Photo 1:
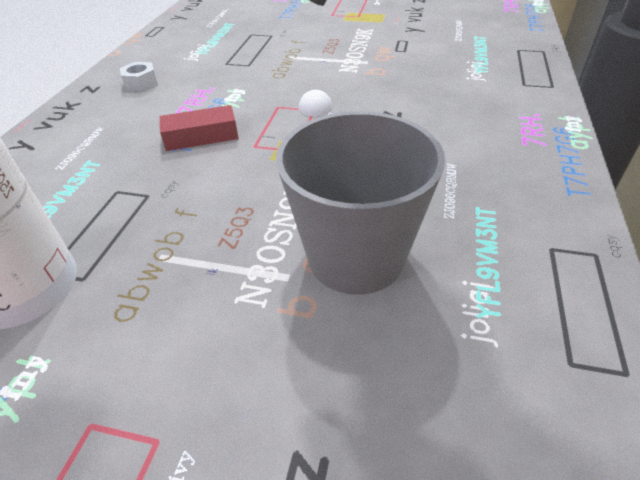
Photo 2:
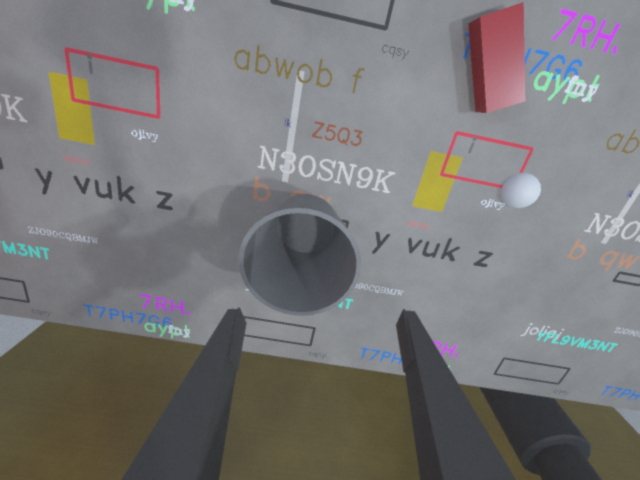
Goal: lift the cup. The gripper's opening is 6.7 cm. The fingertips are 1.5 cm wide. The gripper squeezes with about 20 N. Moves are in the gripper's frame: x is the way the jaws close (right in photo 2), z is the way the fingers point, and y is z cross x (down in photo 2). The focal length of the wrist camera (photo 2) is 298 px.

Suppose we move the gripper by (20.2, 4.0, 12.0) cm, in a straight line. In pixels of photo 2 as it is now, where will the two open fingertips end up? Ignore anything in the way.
(535, 201) and (621, 202)

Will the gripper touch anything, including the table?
No

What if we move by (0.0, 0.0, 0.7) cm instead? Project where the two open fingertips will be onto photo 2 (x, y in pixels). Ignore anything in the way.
(246, 301) and (396, 302)

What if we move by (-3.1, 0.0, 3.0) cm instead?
(191, 259) and (326, 260)
